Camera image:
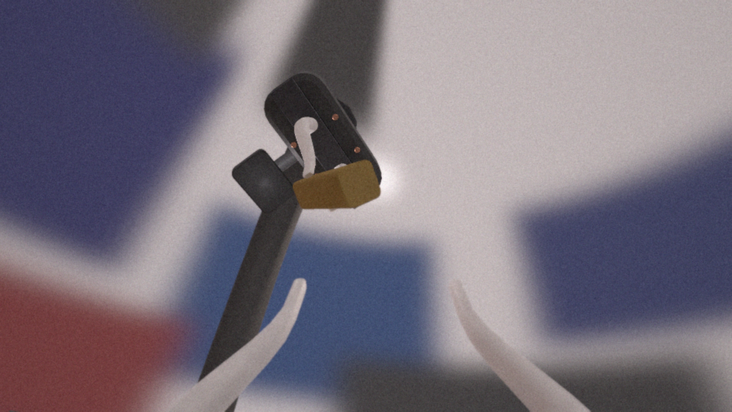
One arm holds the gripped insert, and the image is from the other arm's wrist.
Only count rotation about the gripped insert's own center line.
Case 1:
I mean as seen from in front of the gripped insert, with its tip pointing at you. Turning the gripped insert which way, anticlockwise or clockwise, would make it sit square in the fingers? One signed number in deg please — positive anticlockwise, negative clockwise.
19

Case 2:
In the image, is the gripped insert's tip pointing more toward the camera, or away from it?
Toward
